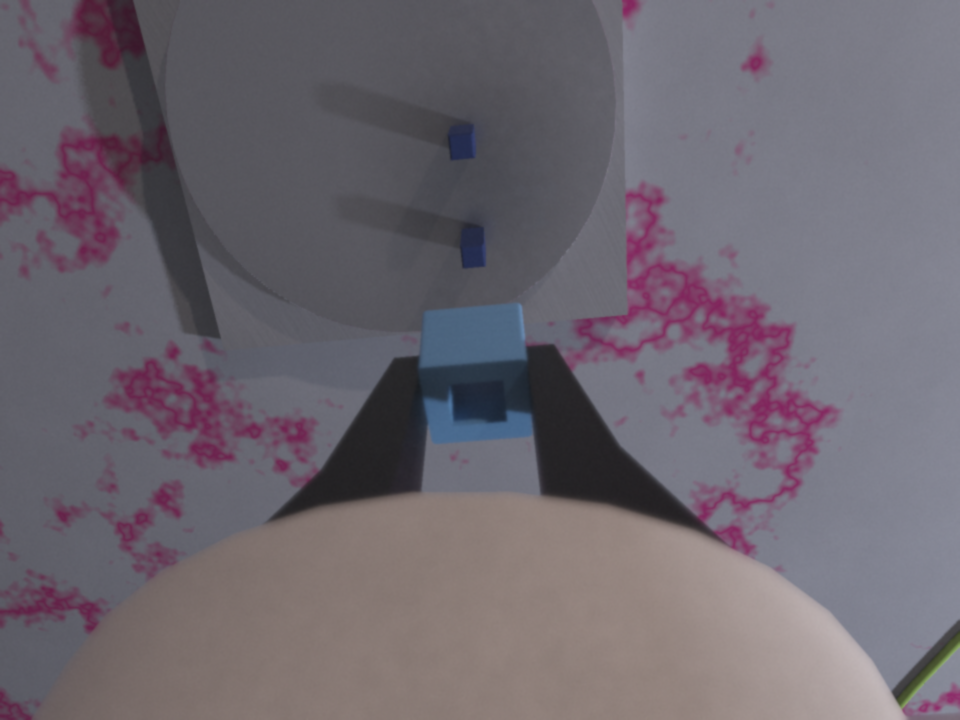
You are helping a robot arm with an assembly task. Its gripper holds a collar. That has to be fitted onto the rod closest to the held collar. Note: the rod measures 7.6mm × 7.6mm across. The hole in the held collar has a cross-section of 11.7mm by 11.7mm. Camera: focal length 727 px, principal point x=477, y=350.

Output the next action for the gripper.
Tilt the collar's tail end 15° toward the viewer, pivoting on its leading end. Shift the collar 2 mm to the left. Then guide it straight on.

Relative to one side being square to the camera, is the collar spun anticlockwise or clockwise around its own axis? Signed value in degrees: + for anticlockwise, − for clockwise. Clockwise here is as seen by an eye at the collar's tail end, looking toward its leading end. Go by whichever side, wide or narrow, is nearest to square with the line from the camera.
+5
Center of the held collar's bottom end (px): x=476, y=345
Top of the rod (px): x=473, y=256
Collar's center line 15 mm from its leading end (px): x=477, y=388
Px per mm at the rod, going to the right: 3.1
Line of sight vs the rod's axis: 16°
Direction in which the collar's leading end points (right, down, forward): [-0.01, -0.62, 0.78]
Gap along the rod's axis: 72 mm
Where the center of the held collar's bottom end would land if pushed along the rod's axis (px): x=478, y=256
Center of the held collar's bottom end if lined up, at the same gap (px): x=468, y=346
